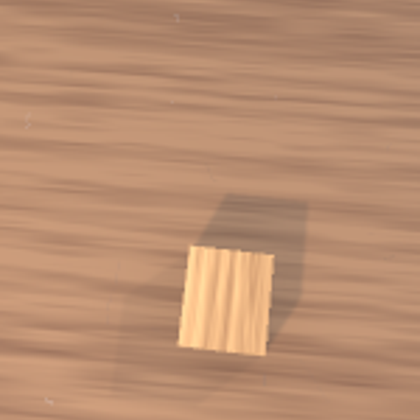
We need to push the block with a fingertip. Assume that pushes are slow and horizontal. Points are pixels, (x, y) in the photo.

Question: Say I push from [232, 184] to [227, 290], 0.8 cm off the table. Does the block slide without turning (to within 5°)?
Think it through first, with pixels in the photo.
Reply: In the photo, it goes mostly down.
The center of mass is at [226, 301].
The push's line passes through the center of mass.
Pushing down, through the center of mass, slides it with almost no turn.
Answer: Yes.
